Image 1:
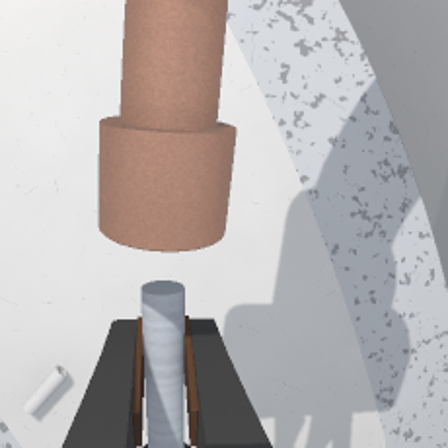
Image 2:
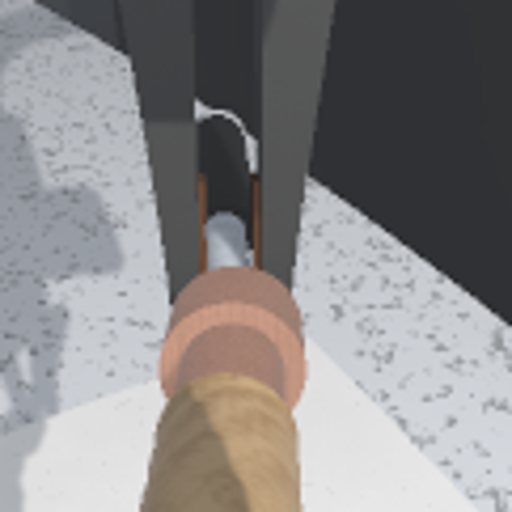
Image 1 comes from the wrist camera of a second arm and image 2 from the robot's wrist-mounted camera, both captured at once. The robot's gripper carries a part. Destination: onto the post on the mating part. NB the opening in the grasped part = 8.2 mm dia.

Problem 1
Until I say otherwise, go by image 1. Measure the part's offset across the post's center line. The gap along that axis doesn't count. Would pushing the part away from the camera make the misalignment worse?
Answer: No

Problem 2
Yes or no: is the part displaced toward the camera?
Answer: Yes

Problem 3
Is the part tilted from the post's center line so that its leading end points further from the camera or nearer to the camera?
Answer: Further

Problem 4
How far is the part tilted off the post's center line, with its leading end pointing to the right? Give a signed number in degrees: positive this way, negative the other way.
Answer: -4
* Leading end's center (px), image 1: [161, 227]
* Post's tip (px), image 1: [162, 287]
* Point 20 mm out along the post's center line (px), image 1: [160, 173]
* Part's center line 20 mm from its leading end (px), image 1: [169, 97]
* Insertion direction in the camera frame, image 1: [0.01, 0.90, 0.43]
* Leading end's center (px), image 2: [235, 328]
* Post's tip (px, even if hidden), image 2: [233, 327]
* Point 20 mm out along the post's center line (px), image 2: [238, 394]
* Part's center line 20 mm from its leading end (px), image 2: [231, 383]
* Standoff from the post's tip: 12.3 mm
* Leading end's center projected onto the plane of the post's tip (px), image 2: [232, 290]
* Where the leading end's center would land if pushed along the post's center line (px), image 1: [163, 301]
